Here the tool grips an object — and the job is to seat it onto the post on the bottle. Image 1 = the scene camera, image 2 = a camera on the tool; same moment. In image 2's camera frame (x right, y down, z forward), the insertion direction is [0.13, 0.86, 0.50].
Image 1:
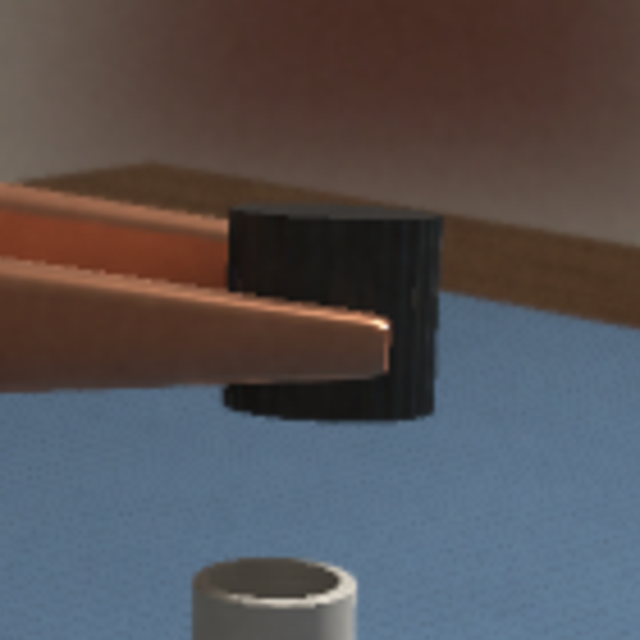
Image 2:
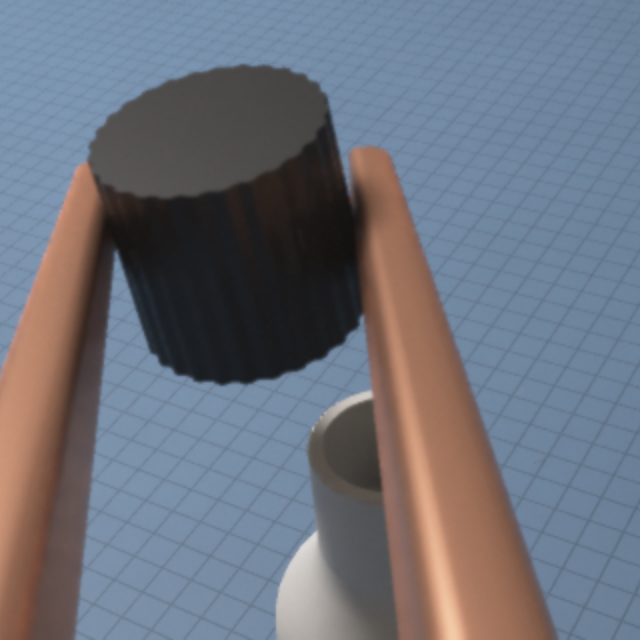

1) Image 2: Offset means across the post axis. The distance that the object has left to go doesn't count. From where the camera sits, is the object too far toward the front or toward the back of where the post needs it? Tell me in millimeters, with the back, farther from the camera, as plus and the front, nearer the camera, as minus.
+3.7 mm
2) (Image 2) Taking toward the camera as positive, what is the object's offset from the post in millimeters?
-3.7 mm
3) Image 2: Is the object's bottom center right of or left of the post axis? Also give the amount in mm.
left, 12.8 mm
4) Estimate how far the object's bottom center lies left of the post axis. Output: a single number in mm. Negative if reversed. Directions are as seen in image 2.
12.8
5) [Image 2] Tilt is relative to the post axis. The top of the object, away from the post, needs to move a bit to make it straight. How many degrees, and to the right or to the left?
6.2° to the right
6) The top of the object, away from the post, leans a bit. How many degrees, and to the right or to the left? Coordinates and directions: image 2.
6.2° to the left
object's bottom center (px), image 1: (327, 408)
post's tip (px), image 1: (274, 579)
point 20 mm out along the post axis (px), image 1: (278, 407)
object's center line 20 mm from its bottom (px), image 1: (335, 234)
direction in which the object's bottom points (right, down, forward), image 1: [-0.03, 0.99, 0.16]
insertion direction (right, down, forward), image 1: [-0.01, 0.96, 0.27]
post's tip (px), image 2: (391, 442)
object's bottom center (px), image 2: (256, 307)
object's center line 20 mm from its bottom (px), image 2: (212, 149)
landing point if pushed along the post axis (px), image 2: (273, 430)
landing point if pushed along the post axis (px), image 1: (323, 550)
